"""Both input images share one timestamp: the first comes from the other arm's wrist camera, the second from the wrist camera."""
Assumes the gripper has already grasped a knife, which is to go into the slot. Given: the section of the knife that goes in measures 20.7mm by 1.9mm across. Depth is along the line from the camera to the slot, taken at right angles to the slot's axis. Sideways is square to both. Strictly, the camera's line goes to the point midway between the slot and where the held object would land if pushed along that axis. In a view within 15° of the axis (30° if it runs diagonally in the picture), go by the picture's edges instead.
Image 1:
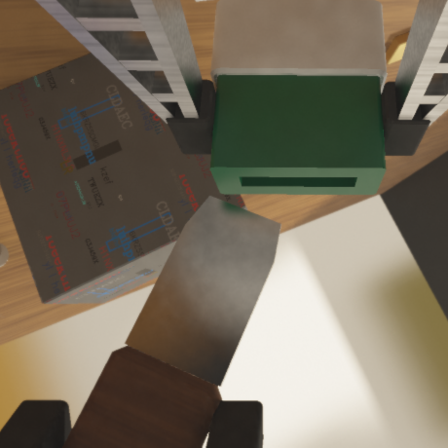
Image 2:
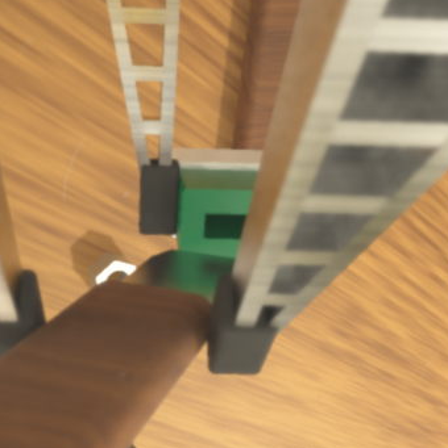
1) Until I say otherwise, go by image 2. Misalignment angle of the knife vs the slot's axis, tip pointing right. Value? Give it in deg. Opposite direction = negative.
19

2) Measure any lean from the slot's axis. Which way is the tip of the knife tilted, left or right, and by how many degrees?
Right, 19 degrees

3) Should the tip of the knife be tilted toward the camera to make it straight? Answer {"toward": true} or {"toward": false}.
{"toward": true}

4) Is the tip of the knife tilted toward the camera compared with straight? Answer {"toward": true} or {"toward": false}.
{"toward": false}

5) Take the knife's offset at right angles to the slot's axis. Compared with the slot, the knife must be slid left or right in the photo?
Right

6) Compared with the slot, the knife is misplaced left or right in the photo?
Left

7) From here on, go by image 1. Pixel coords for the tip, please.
(245, 210)

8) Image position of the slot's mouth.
(298, 182)

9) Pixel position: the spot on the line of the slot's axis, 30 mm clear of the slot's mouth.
(297, 330)

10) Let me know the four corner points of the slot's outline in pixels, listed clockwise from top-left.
(238, 176), (357, 177), (354, 187), (241, 186)

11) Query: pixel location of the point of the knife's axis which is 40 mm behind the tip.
(157, 397)

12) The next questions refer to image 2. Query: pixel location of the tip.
(207, 256)

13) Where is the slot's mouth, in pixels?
(258, 227)

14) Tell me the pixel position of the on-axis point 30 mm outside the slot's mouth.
(284, 272)

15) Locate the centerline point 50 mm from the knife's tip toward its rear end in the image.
(121, 342)

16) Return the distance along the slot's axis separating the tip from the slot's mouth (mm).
4.6 mm

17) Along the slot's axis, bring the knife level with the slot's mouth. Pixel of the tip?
(205, 249)

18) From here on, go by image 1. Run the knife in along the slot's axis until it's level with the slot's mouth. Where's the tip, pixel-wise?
(246, 190)
